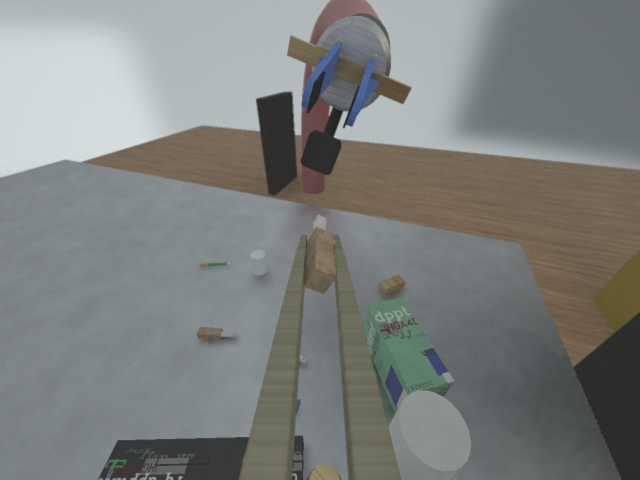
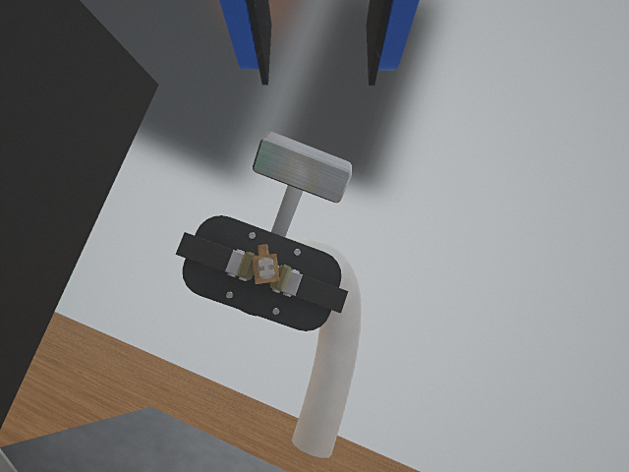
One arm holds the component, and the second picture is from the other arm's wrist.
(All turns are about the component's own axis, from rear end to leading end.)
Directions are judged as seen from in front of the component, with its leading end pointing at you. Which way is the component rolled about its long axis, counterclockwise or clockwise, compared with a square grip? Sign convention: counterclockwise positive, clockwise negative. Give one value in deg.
+27
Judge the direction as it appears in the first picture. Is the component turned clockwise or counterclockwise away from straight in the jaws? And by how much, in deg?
27° clockwise
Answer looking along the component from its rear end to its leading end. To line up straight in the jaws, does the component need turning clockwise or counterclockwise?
Counterclockwise
